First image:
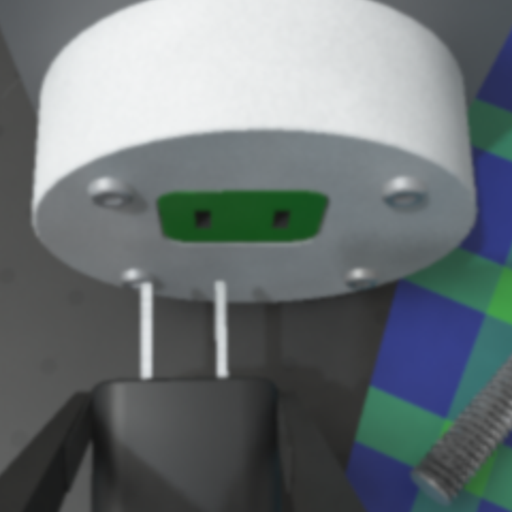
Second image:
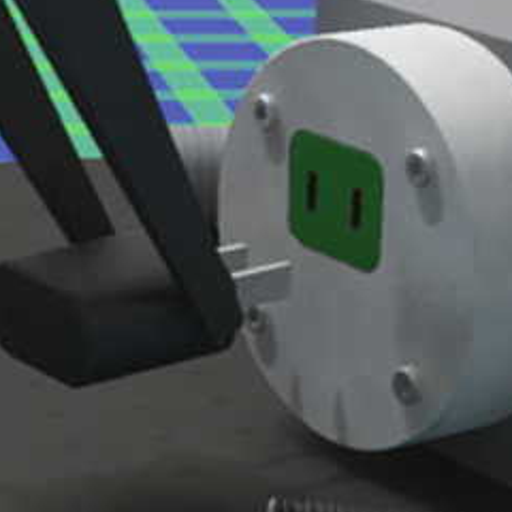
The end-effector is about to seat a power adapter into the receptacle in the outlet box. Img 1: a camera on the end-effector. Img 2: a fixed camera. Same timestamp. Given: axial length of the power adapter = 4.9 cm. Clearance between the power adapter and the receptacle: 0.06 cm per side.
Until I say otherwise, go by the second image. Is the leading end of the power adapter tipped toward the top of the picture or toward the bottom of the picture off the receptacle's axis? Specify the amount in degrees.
Up, 2°
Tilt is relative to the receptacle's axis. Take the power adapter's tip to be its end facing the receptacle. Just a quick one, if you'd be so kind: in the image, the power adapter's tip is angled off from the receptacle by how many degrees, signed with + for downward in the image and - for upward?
-2°
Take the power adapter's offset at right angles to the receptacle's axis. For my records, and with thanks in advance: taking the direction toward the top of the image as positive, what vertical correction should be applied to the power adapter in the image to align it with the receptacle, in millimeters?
+10.0 mm
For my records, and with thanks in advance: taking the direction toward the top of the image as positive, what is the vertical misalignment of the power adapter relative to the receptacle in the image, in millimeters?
-10.0 mm
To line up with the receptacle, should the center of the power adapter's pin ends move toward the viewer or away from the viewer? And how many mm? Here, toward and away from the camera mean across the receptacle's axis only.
Toward, 14.4 mm
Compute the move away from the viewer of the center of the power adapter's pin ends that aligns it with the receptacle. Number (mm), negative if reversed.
-14.4
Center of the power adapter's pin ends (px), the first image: [184, 285]
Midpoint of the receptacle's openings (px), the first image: [242, 219]
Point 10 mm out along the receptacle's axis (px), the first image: [242, 277]
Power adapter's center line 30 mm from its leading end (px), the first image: [186, 457]
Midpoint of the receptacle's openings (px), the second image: [334, 200]
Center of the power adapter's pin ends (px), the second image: [267, 269]
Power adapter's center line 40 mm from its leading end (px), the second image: [80, 313]
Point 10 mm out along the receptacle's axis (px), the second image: [288, 208]
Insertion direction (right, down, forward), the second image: [0.79, -0.14, 0.59]
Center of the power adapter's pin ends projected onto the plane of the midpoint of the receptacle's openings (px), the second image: [296, 264]
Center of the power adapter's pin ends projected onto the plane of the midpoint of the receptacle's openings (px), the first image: [184, 252]
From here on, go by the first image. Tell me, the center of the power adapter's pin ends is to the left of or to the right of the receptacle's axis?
Left
